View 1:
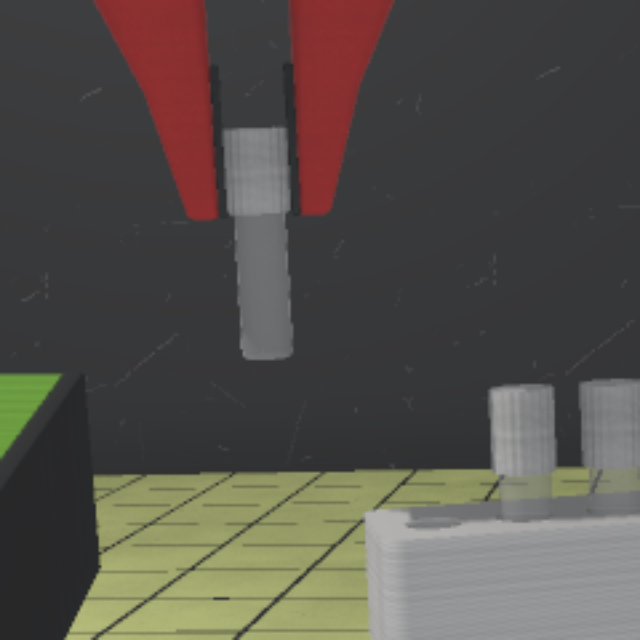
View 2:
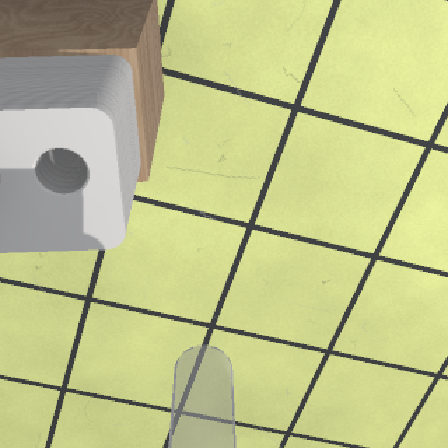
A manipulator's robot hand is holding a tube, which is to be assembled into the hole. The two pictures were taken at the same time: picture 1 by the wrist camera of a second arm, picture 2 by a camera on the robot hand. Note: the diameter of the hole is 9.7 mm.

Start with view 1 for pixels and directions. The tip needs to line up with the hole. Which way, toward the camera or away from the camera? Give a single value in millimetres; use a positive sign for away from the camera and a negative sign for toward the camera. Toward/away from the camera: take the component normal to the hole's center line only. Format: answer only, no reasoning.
-16.0

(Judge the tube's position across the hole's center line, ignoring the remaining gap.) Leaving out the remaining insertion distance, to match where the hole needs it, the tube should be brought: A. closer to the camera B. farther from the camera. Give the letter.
A

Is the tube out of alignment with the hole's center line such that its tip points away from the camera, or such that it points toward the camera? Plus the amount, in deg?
4° away

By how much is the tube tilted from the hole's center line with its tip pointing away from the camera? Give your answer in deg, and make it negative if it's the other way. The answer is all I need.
+4

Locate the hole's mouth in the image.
(434, 523)

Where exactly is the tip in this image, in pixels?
(267, 356)

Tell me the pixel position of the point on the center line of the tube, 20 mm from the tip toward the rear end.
(261, 245)

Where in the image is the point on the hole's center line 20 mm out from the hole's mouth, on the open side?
(429, 410)

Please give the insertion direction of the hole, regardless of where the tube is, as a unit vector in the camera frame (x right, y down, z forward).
[0.04, 0.99, 0.12]

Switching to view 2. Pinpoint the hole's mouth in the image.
(61, 172)

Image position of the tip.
(203, 365)

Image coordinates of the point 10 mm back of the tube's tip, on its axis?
(202, 416)

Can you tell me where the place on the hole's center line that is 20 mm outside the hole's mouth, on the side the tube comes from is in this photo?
(32, 236)

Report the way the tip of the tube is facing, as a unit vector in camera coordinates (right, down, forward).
[-0.04, -0.36, 0.93]

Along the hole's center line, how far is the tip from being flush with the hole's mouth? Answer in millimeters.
29.2 mm

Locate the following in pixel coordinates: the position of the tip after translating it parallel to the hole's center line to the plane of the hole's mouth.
(206, 251)

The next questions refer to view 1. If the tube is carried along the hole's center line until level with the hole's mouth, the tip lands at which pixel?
(276, 515)
